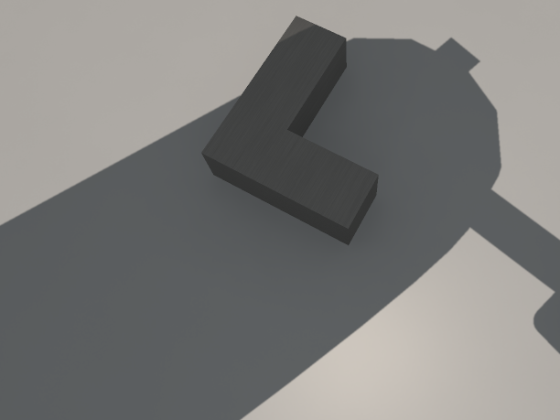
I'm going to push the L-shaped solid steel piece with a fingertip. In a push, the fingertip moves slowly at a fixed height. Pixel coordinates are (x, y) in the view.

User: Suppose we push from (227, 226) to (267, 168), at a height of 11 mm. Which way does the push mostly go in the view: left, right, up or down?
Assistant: up

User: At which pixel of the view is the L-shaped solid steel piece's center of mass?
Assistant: (292, 134)

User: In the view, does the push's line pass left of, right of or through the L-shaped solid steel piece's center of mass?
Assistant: Through it

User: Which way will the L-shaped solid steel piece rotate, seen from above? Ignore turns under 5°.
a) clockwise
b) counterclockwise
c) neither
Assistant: c
